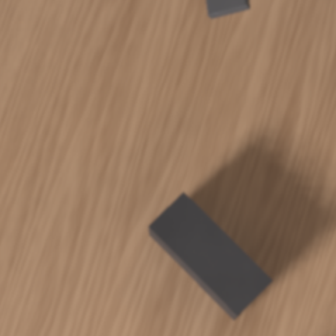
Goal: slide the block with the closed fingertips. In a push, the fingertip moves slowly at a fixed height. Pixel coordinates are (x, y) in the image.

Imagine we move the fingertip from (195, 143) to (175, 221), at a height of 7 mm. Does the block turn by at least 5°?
Yes
